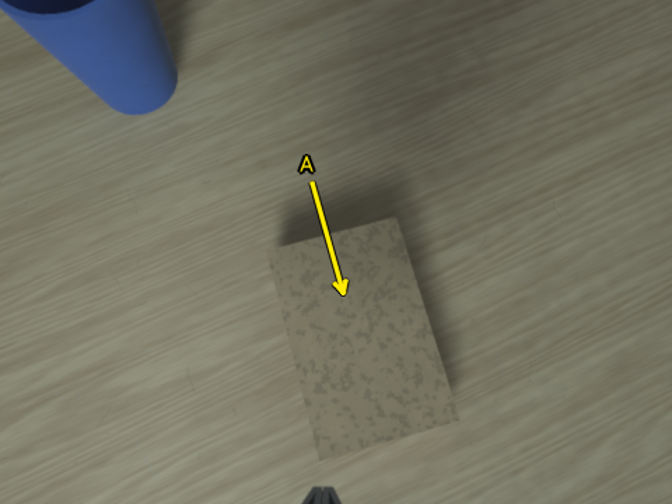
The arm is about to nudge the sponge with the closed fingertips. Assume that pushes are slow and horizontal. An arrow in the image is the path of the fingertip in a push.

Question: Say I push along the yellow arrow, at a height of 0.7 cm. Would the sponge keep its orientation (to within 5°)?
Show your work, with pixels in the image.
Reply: The push goes from (312, 183) to (343, 293).
In the image, it goes mostly down.
The center of mass is at (359, 336).
The push's line passes through the center of mass.
Pushing down, through the center of mass, slides it with almost no turn.
Answer: Yes
